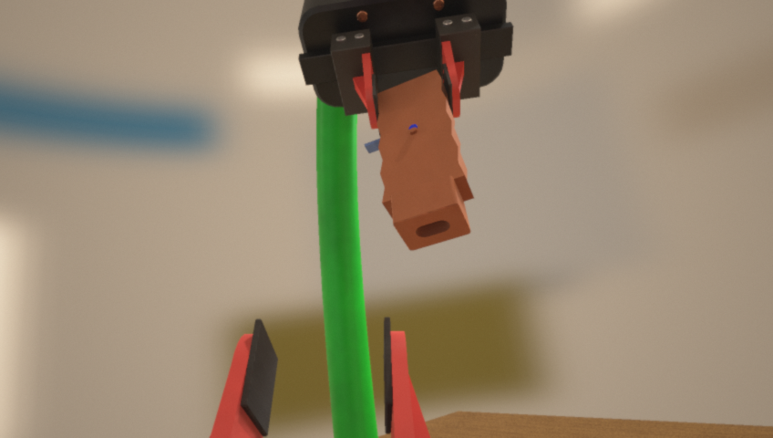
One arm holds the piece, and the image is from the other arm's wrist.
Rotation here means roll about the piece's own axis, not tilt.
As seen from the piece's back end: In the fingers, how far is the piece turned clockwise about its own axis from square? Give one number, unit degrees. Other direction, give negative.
16

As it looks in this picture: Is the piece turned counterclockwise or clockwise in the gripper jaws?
Counterclockwise

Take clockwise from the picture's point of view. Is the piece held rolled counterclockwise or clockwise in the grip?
Counterclockwise

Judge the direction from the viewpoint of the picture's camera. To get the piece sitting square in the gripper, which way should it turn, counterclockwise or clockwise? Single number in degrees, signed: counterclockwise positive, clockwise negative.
-16
